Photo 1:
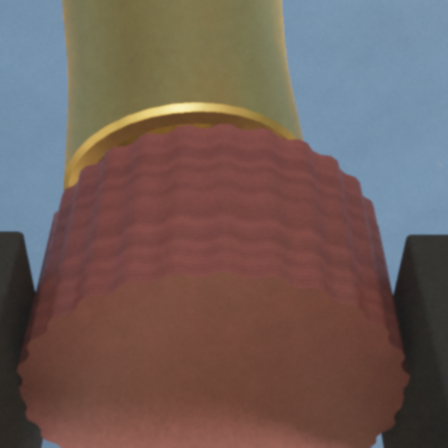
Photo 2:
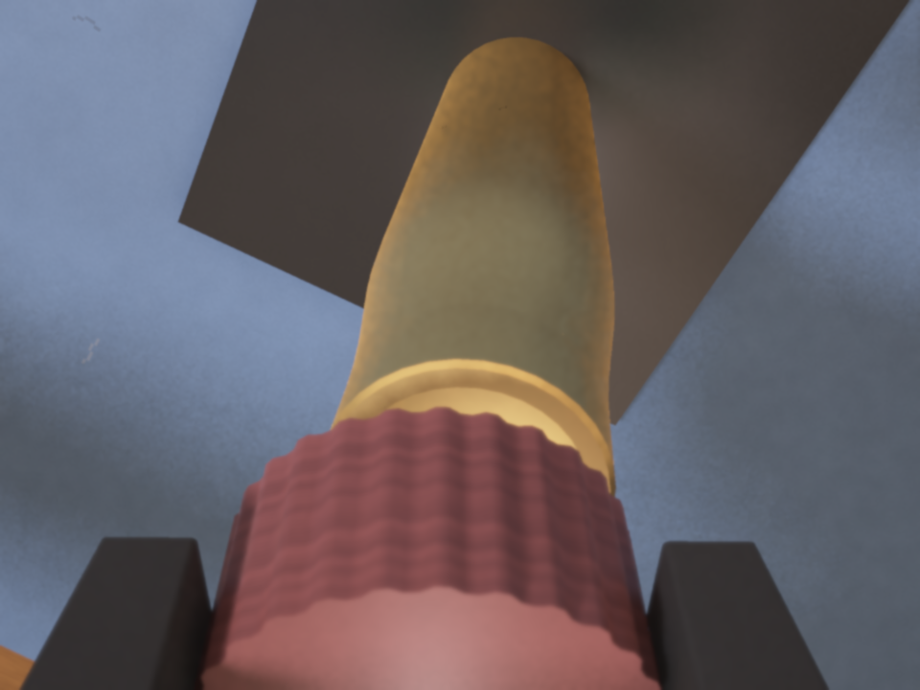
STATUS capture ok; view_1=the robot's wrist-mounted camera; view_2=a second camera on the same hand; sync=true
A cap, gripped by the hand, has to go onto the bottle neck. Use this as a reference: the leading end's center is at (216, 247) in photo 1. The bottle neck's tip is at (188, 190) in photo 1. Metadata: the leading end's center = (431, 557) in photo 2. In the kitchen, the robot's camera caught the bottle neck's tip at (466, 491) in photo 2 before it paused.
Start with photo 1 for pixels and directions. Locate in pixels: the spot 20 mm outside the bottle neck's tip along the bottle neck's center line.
(203, 366)
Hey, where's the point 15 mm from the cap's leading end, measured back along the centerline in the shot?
(214, 381)
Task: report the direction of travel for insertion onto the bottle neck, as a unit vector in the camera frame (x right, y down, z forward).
[-0.11, -0.71, 0.70]
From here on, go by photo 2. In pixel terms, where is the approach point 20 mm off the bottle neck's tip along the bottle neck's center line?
(444, 660)
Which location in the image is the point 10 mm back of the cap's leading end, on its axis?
(430, 659)
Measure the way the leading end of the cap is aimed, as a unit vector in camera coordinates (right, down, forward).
[-0.01, -0.60, 0.80]
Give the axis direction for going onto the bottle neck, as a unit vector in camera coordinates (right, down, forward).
[0.08, -0.47, 0.88]
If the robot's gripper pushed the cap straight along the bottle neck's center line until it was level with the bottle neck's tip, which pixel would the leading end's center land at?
(441, 498)
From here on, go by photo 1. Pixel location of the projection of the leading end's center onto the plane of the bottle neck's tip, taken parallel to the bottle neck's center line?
(209, 183)
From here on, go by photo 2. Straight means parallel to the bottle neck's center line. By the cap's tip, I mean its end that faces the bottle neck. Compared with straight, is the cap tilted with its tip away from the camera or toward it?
It's tilted with its tip toward the camera.
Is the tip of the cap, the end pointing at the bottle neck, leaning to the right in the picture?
No
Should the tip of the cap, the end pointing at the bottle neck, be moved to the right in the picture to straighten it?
Yes
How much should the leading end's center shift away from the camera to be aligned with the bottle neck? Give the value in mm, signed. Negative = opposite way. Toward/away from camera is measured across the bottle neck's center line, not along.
-1
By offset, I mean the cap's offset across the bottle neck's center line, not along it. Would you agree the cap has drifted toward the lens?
No
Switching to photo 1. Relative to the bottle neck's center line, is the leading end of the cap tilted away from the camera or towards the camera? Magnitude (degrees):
Away, 8.6°
